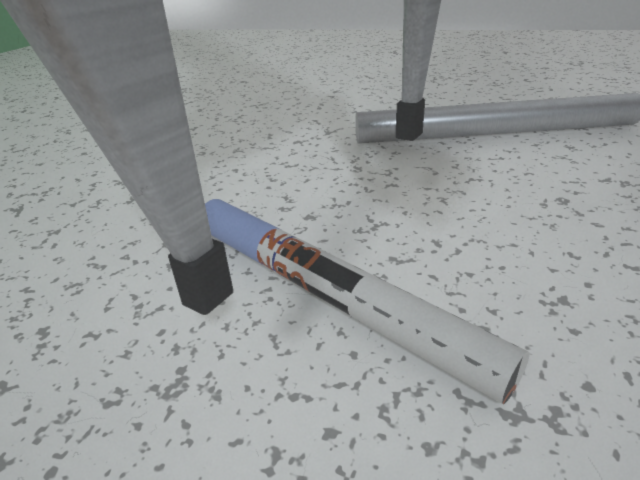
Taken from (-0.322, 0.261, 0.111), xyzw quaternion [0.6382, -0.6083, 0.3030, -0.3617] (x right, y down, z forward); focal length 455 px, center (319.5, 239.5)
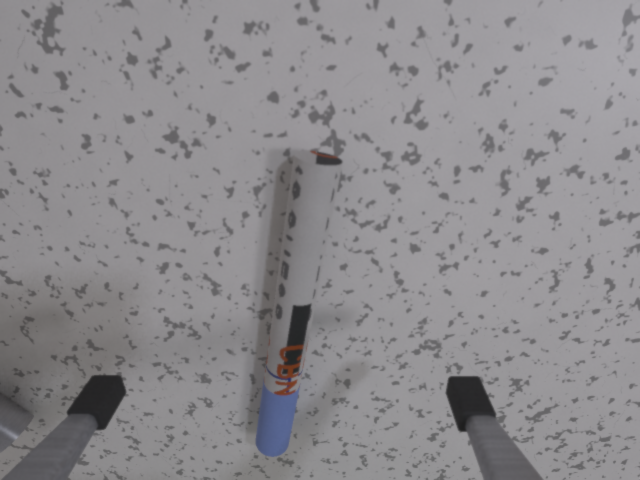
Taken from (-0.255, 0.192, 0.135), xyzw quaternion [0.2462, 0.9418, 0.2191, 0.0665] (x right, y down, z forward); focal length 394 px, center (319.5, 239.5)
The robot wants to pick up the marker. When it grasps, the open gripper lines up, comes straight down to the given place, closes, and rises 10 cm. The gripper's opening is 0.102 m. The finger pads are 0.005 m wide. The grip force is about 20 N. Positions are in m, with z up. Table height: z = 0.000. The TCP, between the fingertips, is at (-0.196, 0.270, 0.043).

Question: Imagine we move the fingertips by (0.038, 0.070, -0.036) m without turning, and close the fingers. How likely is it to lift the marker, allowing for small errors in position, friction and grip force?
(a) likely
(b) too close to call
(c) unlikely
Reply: c
